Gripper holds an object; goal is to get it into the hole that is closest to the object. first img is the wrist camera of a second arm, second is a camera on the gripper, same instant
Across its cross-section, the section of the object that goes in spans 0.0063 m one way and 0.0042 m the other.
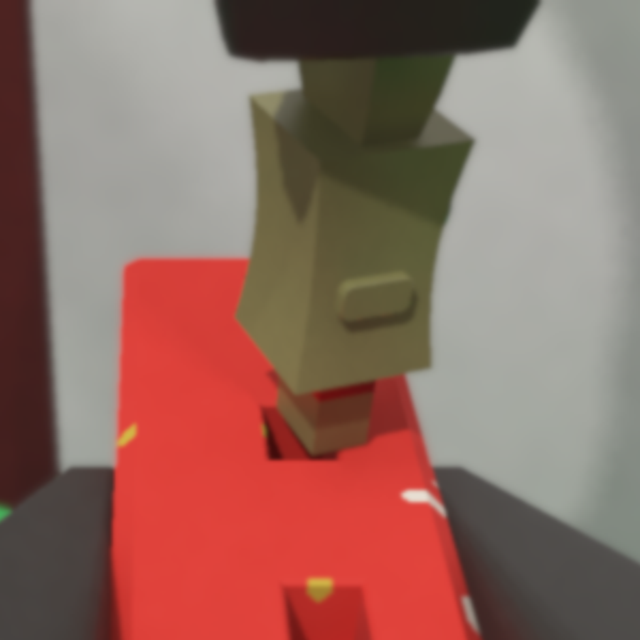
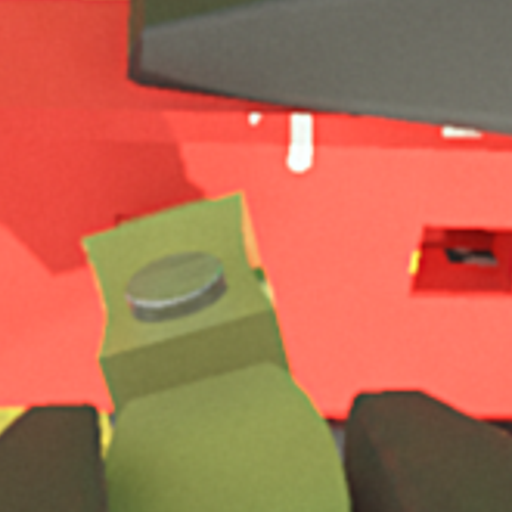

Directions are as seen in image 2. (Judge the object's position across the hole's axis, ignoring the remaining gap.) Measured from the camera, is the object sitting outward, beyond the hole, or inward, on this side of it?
Inward
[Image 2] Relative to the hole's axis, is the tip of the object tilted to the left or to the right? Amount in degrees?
left, 1.0°
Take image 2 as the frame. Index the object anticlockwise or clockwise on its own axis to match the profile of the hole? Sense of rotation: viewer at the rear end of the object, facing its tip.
clockwise
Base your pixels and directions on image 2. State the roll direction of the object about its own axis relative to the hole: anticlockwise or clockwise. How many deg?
anticlockwise, 19.5°
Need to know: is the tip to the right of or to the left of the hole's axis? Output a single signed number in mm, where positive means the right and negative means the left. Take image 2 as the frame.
0.3
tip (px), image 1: x=319, y=427
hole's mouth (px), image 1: x=299, y=430
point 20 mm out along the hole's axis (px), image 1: x=325, y=157
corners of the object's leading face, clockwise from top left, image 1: x=275, y=409, x=327, y=399, x=365, y=446, x=312, y=457
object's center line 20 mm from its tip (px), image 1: x=354, y=155
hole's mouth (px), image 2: x=169, y=253
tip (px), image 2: x=170, y=235
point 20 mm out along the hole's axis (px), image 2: x=194, y=409
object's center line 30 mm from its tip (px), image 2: x=221, y=480
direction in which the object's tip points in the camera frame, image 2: [-0.02, -0.61, 0.79]
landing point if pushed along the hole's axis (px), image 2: x=170, y=234
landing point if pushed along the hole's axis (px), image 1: x=319, y=429
